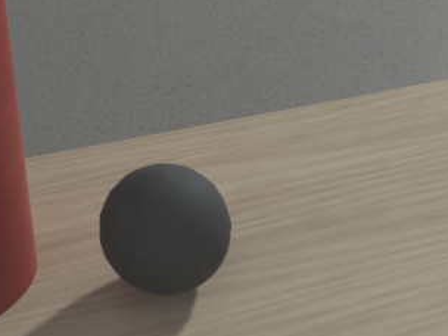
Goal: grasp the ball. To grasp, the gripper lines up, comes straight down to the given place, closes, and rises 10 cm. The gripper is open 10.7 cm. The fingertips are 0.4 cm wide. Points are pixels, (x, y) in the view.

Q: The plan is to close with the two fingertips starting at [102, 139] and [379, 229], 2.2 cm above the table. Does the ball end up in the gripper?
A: No
